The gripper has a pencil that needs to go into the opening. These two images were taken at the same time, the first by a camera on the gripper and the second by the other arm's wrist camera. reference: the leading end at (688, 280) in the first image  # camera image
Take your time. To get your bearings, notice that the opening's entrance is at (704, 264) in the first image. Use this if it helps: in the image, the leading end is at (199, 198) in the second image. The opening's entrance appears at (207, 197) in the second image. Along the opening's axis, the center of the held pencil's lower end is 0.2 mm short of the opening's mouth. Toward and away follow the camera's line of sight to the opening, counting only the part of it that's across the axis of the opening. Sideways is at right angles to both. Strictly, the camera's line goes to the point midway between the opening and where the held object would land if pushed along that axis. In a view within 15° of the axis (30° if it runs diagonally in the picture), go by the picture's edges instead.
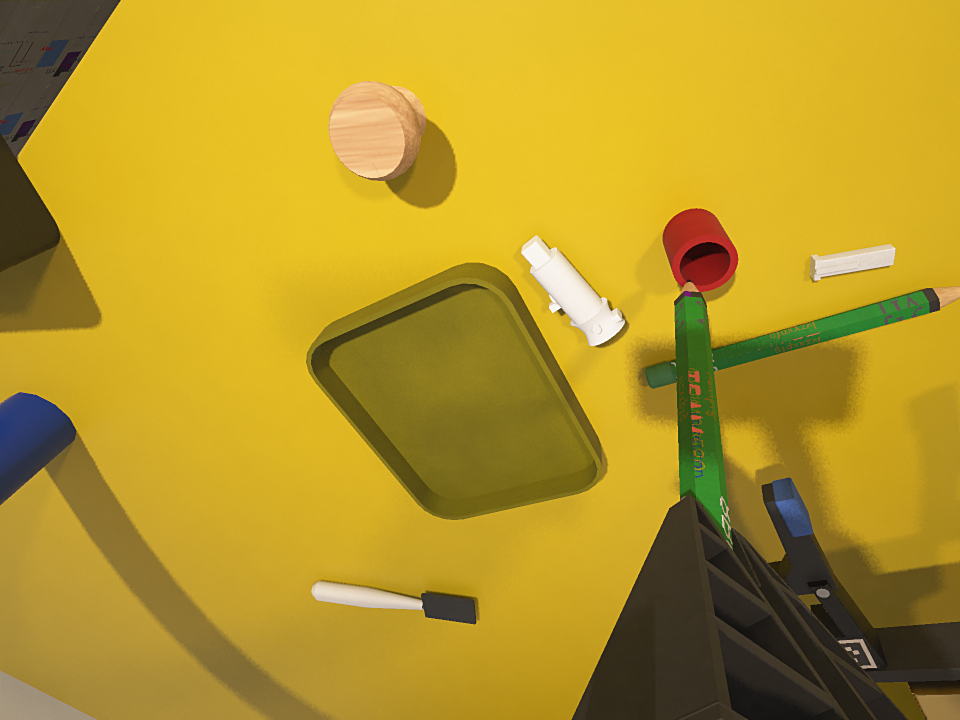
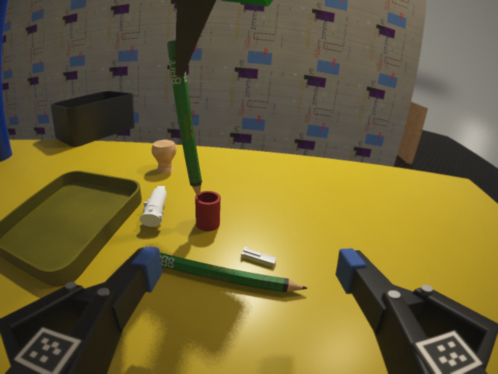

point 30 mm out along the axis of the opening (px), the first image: (723, 306)
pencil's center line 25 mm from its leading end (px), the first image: (691, 322)
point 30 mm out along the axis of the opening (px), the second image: (208, 164)
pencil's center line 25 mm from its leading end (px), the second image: (193, 171)
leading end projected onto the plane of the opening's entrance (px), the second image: (199, 198)
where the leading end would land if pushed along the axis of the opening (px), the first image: (688, 280)

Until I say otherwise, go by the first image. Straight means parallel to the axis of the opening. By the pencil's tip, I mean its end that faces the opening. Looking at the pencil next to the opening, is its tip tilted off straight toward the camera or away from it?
Its tip is tilted off toward the camera.

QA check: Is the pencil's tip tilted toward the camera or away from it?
The tip is tilted 3° toward the camera.

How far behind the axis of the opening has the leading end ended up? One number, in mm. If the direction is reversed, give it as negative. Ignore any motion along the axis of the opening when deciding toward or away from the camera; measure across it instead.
+3.4

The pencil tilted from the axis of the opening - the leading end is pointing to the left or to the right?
right

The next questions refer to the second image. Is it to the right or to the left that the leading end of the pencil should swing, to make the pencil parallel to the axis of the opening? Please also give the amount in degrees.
left, 9 degrees

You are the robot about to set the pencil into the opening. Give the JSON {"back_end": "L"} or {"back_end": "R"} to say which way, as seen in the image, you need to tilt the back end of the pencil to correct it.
{"back_end": "R"}
